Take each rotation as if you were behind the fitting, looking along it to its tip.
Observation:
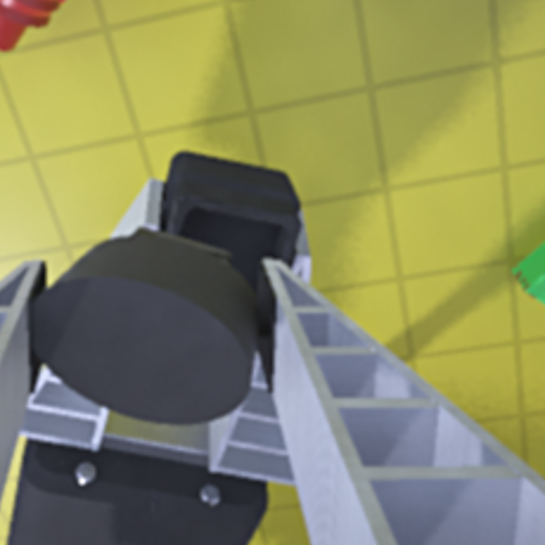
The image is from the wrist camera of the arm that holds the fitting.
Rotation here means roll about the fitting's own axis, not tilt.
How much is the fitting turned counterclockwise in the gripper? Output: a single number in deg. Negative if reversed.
-13
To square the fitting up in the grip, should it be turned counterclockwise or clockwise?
Counterclockwise
